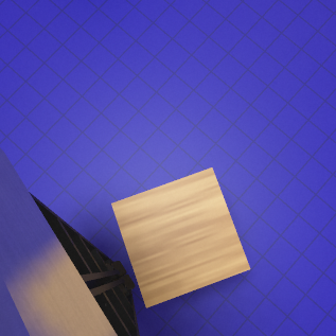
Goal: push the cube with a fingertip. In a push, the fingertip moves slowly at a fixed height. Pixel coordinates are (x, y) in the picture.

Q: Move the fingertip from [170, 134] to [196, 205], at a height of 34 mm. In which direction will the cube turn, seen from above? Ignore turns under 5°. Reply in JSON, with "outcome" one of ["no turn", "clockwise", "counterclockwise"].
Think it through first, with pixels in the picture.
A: In the picture, it goes mostly down.
The center of mass is at [181, 236].
The push's line passes right of the center of mass.
Pushing down, right of the center of mass, turns it clockwise.
Answer: {"outcome": "clockwise"}
